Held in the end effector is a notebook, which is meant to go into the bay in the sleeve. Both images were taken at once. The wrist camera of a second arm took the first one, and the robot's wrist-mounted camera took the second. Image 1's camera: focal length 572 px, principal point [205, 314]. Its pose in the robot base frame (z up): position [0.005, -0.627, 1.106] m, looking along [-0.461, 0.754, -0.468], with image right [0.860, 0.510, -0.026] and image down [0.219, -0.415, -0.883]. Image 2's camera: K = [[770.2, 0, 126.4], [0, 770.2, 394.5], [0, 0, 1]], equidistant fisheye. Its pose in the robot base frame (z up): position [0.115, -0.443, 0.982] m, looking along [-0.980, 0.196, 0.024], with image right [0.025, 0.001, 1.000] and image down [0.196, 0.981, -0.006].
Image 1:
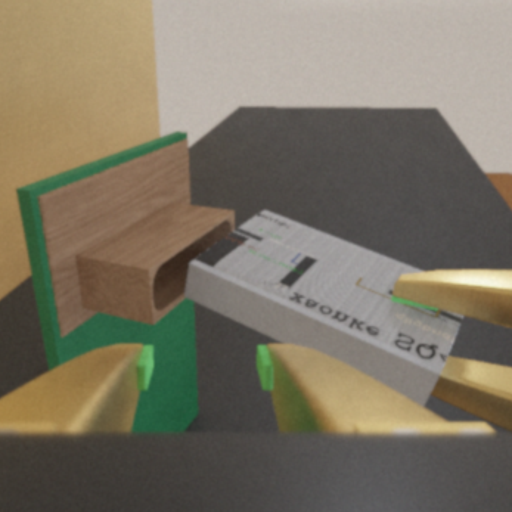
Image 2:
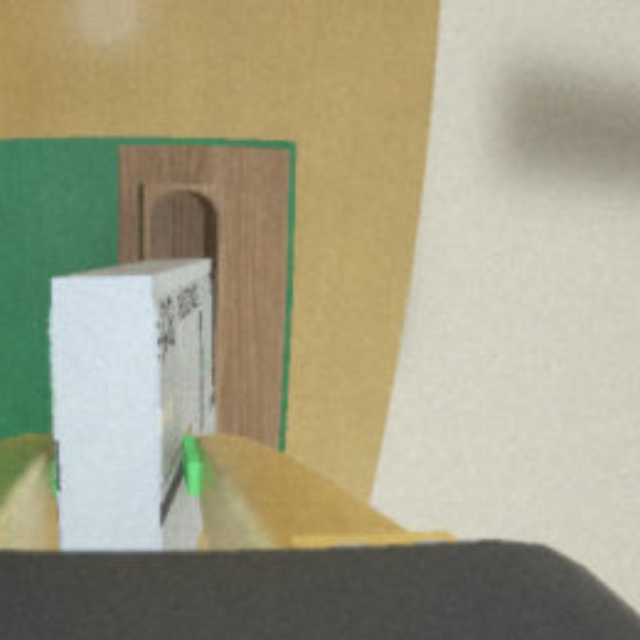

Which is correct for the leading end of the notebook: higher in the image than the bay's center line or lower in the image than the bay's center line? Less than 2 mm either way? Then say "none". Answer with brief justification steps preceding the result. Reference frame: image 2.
Leading end at [183, 381], bay at [183, 314]
Gap along the axis ≈ 6.0 mm
Pushed straight in, it lands at [182, 376]
Its miss has a component of 62.5 px down in the image
Scale that way ≈ 3.12 px/mm
Offset = 62.5 / 3.12 = 20.0 mm
=> lower

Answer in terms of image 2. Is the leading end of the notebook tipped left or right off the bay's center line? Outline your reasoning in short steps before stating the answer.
Leading end at [183, 381]
50 mm back along its center line: [158, 418]
If it were straight, that would be at [203, 429]
The difference has a component of 44.2 px left
At about 4.02 px/mm, that's 44.2 / 4.02 = 11.0 mm
Its tail end leans asin(11.0 / 50) = 13° that way, so its leading end points right
=> right

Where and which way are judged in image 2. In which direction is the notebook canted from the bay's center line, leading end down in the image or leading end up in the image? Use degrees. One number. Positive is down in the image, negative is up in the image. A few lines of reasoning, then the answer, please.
Leading end at [183, 381]
50 mm back along its center line: [158, 418]
If it were straight, that would be at [203, 429]
The difference has a component of 10.0 px up in the image
At about 3.87 px/mm, that's 10.0 / 3.87 = 2.6 mm
Its tail end leans asin(2.6 / 50) = 3° that way, so its leading end points down in the image
=> +3

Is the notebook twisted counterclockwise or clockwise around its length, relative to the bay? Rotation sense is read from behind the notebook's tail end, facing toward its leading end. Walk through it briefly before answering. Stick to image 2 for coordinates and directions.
Across its leading end, its midline runs from [153, 381] to [214, 381]
Matched to the bay, that would run from [153, 380] to [214, 382]
So it's rolled about 2° counterclockwise
=> counterclockwise

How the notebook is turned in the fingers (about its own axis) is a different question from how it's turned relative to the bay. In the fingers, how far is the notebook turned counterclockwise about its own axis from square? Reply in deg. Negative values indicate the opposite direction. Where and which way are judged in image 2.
+2
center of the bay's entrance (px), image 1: [197, 262]
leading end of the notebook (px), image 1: [228, 249]
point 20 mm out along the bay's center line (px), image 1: [237, 269]
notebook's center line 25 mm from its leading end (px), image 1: [274, 268]
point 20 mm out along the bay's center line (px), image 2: [189, 325]
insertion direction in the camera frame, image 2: [-0.02, -0.26, 0.97]
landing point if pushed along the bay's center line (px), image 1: [217, 247]

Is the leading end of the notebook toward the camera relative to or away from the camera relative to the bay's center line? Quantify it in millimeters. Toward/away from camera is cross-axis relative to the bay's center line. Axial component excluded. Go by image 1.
18.3 mm away

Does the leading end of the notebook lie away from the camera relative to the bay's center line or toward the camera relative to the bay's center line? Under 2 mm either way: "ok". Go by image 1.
away
